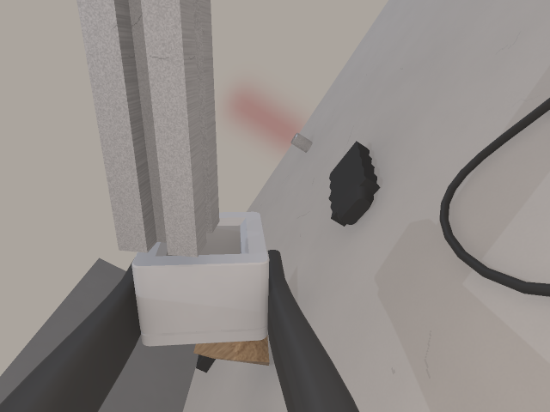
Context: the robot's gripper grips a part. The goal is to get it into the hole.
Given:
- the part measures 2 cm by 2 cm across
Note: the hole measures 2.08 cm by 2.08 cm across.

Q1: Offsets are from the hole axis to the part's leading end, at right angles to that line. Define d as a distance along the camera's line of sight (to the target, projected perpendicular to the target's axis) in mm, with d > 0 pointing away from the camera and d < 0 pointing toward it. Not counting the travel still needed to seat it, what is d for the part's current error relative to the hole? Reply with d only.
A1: -8.6
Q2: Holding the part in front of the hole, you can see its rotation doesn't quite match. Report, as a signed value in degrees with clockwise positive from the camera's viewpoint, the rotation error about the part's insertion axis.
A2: +13.3 degrees
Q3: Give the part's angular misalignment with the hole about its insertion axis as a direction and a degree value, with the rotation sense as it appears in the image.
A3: clockwise 13.3 deg
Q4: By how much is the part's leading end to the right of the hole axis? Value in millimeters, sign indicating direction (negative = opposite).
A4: -9.0
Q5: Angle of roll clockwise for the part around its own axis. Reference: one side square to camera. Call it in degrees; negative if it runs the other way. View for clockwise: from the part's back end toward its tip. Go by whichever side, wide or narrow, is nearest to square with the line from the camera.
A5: 24.0
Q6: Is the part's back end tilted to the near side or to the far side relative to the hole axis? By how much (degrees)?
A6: Near side, 1.8°
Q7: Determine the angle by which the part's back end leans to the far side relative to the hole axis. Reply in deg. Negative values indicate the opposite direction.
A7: -1.8
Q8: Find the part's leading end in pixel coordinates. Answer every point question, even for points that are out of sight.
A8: [173, 234]
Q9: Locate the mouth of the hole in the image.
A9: [205, 234]
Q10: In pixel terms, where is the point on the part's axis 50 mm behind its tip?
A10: [153, 27]
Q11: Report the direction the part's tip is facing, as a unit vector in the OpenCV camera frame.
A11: [-0.02, 0.92, 0.40]
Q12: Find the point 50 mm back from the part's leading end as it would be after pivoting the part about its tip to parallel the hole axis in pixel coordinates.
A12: [156, 28]
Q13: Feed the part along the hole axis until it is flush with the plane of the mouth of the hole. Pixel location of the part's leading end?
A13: [174, 250]
